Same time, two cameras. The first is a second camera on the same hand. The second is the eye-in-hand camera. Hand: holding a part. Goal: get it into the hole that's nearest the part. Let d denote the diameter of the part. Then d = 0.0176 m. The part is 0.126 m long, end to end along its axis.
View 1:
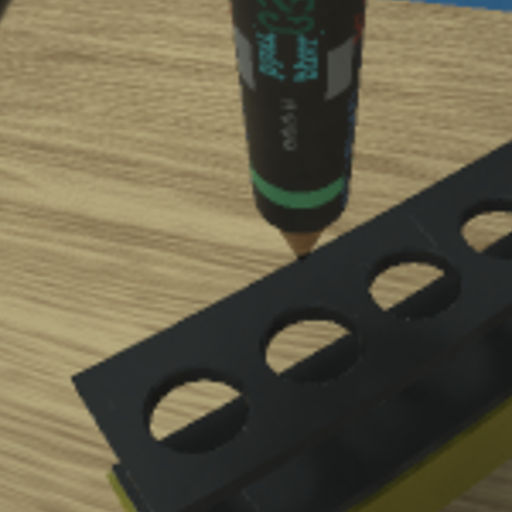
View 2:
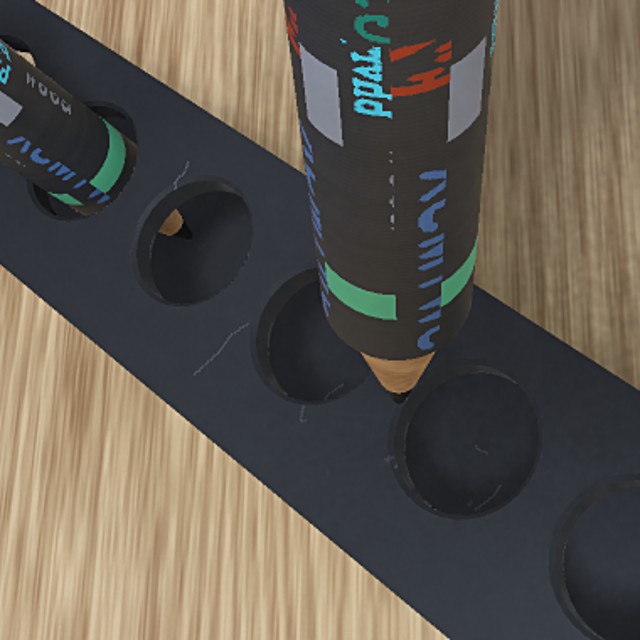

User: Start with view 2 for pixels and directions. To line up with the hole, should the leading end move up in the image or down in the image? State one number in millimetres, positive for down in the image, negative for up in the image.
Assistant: -1
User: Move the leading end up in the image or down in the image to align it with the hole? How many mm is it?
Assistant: 1 mm up
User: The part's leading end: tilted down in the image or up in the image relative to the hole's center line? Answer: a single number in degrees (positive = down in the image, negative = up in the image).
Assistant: 9
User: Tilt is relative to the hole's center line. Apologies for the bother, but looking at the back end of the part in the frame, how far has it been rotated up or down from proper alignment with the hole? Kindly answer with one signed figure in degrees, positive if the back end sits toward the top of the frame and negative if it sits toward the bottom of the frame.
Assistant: +9°
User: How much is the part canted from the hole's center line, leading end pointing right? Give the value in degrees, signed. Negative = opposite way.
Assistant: -20
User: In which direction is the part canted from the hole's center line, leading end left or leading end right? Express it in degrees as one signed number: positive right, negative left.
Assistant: -20
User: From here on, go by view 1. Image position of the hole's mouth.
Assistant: (312, 342)
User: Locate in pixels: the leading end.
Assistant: (301, 257)
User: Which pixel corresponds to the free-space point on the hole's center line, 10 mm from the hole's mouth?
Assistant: (310, 316)
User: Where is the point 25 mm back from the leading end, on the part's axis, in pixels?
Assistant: (301, 205)
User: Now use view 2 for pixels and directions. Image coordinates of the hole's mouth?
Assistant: (463, 437)
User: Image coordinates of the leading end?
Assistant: (399, 397)
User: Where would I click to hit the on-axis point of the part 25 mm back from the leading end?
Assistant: (397, 316)
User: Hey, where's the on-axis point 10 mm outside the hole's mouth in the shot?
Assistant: (443, 423)
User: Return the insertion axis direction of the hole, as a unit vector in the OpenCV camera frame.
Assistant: [0.37, 0.36, 0.86]
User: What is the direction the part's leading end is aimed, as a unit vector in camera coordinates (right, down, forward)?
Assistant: [0.04, 0.52, 0.86]
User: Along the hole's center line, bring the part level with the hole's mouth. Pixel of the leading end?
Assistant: (464, 442)
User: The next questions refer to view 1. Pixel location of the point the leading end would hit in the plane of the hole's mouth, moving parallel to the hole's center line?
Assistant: (308, 342)
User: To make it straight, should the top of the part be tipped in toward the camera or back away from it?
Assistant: It should be tipped 21 degrees back away from the camera.
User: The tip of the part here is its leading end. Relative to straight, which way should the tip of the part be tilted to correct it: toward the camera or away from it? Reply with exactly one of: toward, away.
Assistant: toward
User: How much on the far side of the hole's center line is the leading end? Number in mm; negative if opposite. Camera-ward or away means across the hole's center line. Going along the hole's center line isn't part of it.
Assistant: 0
